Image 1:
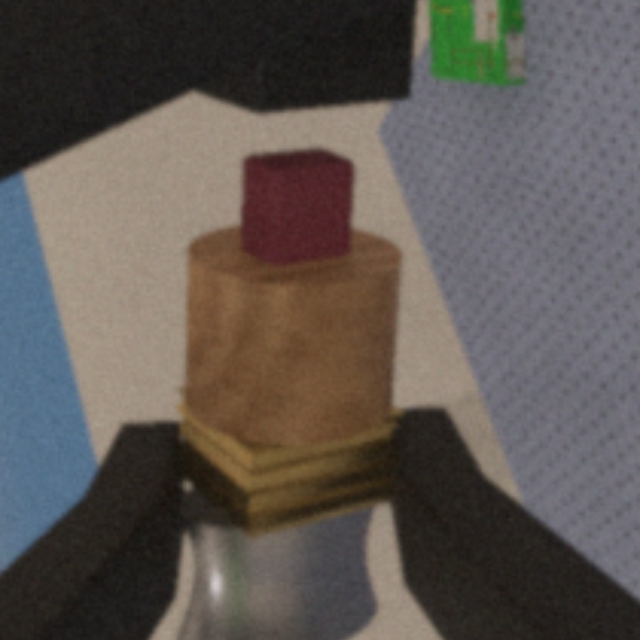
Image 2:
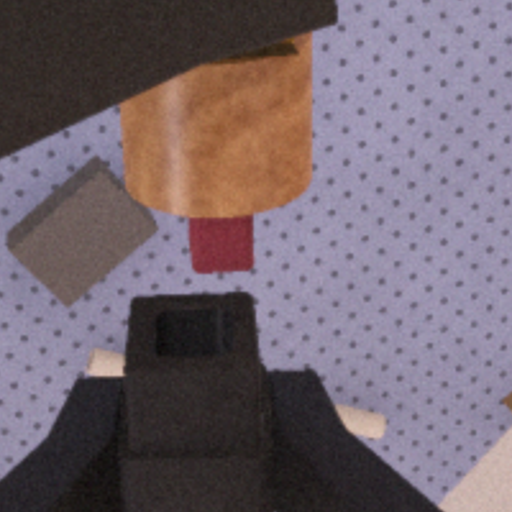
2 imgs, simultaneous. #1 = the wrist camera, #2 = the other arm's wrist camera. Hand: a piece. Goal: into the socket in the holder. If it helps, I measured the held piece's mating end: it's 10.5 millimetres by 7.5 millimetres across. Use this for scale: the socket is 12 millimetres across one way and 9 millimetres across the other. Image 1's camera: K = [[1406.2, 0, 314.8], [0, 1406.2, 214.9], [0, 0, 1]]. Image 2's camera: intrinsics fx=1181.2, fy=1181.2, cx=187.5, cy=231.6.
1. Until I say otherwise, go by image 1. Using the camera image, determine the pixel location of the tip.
[299, 158]
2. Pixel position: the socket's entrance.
[292, 92]
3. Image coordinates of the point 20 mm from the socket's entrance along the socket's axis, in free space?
[283, 279]
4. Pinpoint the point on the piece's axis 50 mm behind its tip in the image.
[281, 576]
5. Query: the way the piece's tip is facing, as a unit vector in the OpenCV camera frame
[0.04, -0.96, -0.28]
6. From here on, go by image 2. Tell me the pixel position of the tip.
[220, 254]
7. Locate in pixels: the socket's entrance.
[191, 329]
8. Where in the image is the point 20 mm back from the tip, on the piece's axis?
[215, 100]
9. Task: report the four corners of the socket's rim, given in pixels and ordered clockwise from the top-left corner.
[156, 306], [227, 304], [229, 353], [154, 355]
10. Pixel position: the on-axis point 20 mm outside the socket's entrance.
[184, 179]
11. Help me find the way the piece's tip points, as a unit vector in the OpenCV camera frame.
[0.04, 0.90, 0.42]
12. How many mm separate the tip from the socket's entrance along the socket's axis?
8.2 mm
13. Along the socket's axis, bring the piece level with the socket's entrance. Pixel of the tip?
[222, 312]
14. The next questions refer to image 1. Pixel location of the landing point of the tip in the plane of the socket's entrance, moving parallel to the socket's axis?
[302, 82]
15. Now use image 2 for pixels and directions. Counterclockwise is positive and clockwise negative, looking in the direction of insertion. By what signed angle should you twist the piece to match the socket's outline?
-3°
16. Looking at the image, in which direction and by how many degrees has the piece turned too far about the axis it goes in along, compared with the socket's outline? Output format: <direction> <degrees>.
counterclockwise 3
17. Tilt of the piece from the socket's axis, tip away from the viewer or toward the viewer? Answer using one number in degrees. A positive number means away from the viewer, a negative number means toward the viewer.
0
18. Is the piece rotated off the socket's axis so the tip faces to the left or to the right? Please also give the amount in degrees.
0°
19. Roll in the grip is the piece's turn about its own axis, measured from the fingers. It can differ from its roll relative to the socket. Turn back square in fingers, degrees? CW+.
-30°
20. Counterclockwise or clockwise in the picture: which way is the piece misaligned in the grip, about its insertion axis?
clockwise
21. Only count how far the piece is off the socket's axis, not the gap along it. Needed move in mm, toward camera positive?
3.9 mm
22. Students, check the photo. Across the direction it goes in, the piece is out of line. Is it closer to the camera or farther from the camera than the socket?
Farther
